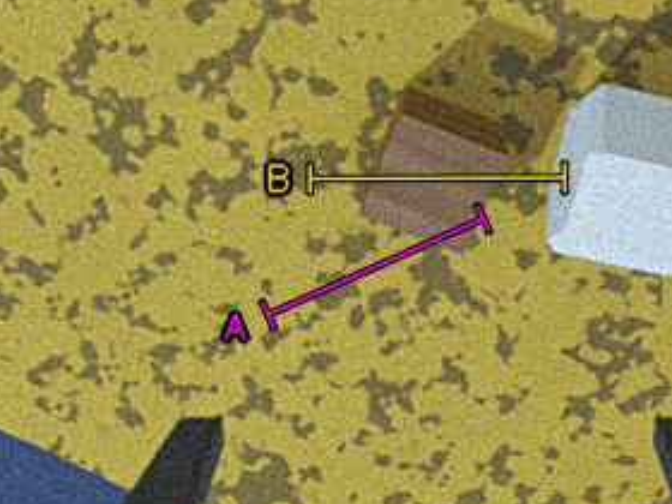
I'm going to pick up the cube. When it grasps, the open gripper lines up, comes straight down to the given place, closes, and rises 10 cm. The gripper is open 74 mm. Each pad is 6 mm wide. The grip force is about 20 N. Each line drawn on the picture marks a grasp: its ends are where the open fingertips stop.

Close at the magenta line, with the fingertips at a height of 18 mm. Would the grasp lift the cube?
No.
